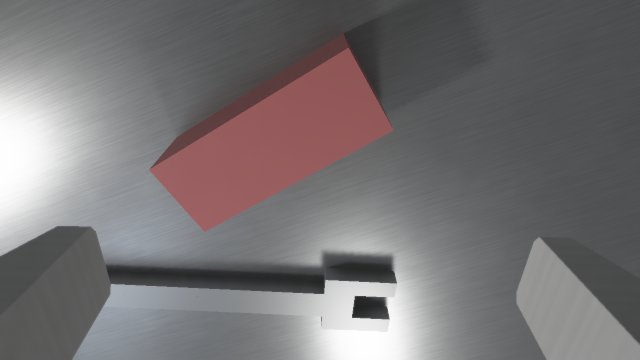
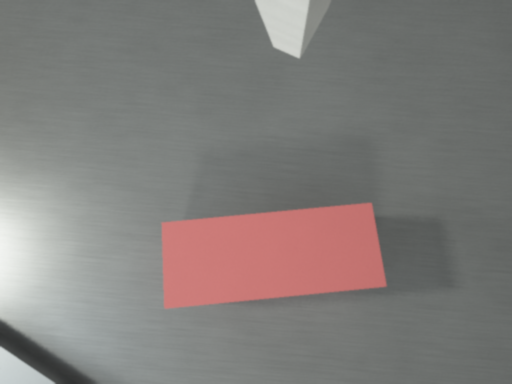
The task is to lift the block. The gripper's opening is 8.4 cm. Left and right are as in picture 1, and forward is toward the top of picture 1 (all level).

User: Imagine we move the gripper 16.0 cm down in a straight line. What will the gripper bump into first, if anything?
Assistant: Nothing
